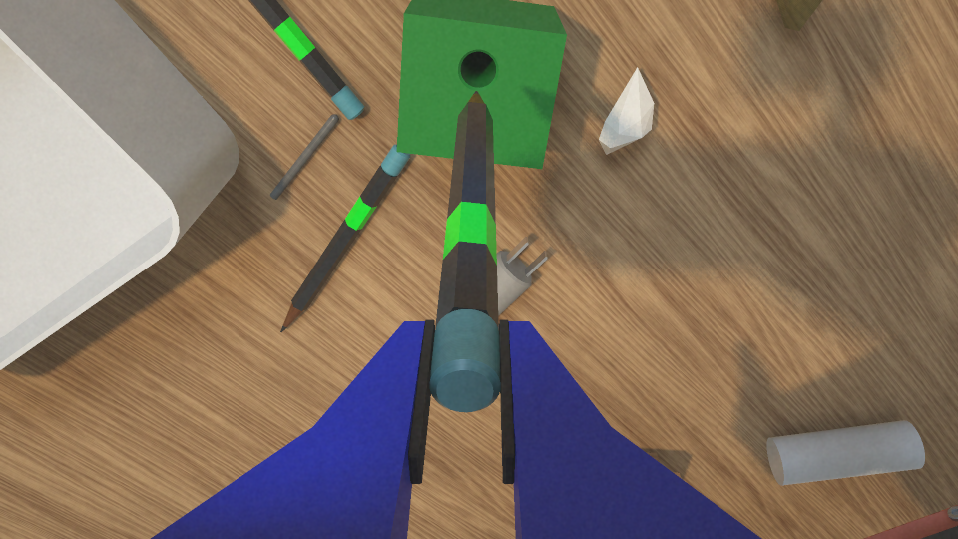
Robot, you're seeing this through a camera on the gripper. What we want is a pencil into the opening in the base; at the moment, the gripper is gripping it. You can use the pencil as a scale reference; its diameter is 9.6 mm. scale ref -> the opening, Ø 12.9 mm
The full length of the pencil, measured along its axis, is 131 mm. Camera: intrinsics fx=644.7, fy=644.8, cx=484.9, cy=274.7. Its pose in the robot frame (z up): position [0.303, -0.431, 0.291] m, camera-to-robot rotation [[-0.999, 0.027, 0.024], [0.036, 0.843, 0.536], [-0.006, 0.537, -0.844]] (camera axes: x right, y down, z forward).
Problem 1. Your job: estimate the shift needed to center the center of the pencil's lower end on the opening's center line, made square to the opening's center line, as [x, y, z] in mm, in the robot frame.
[0.2, 4.3, 0.0]
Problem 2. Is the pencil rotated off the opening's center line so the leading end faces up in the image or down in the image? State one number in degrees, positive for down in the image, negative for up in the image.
0
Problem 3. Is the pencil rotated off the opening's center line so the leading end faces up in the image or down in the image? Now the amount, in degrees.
0°
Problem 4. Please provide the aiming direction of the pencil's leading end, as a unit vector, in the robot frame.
[0.01, -0.01, -1.00]
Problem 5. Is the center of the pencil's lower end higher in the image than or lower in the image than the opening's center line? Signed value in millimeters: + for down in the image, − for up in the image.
-4.3
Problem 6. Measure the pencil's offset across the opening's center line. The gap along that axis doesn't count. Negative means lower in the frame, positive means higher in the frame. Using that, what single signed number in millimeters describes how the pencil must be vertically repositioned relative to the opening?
-4.3 mm
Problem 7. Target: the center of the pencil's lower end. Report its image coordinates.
(476, 92)
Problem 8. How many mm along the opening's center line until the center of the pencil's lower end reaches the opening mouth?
Unclear when looking along the axis: roughly 28 to 54 mm. A look from the side would help.
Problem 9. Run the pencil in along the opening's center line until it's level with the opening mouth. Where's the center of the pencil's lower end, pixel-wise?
(478, 58)
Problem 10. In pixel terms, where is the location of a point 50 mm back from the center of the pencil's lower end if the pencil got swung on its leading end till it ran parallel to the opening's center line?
(472, 154)
